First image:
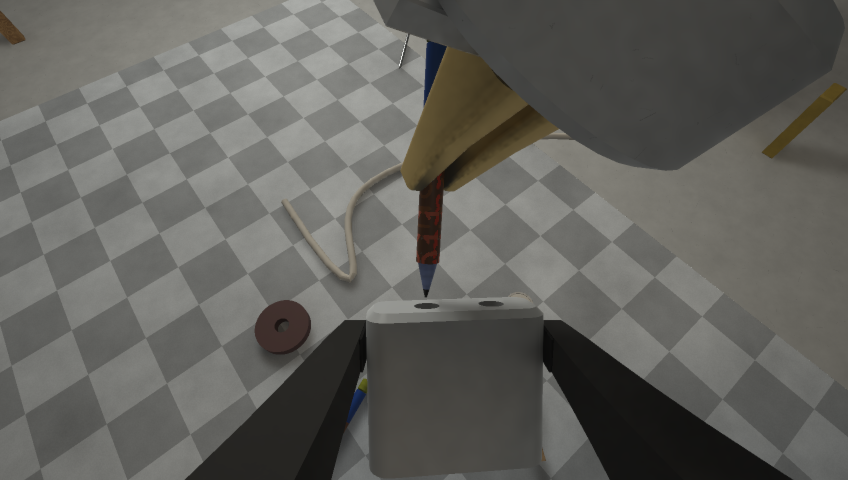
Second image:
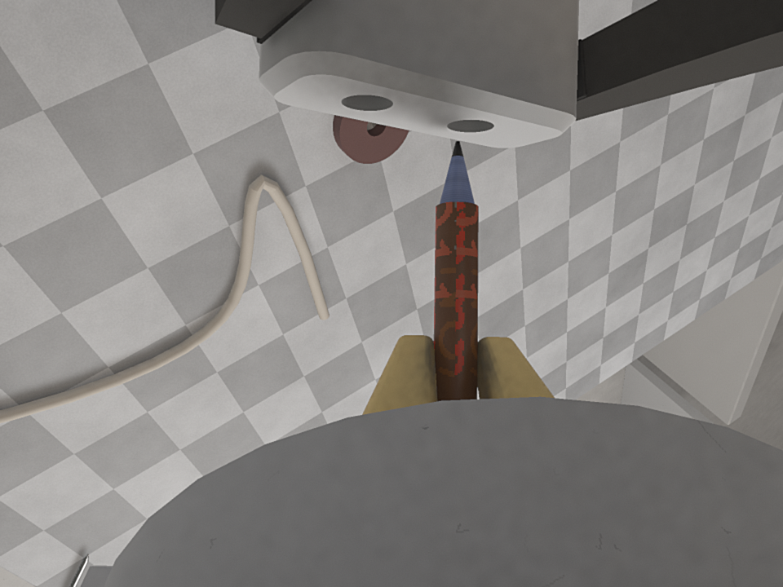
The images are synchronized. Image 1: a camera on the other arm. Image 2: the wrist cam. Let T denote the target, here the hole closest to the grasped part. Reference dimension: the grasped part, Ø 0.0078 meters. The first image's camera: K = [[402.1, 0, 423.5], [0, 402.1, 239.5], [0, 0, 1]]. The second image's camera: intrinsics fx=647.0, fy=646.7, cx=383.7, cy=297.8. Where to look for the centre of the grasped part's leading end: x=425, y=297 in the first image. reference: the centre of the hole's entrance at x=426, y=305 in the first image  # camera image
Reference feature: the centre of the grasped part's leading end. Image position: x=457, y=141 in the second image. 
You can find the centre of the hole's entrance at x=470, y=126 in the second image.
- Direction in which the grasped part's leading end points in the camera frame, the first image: [-0.05, 0.99, 0.16]
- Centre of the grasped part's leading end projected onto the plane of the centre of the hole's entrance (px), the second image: x=458, y=130

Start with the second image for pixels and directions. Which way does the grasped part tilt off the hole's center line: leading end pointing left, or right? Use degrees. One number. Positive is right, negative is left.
-1

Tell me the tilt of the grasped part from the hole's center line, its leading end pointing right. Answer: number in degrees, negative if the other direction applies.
-1

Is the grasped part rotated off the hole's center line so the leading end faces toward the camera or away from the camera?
Away

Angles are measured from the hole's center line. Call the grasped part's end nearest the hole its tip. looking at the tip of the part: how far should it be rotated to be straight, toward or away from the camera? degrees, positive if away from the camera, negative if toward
-6°

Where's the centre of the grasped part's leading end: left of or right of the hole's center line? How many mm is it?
Left, 2 mm

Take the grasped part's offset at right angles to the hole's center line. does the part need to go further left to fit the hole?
no
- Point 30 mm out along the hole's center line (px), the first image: x=425, y=214

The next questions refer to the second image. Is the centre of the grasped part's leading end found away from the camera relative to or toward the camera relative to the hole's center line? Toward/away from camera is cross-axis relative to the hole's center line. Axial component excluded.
Away
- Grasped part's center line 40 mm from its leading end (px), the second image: x=455, y=360
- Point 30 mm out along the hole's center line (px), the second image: x=465, y=293
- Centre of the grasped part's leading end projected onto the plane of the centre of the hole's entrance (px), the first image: x=425, y=303

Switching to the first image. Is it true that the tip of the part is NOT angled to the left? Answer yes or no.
no

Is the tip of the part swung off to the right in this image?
No.
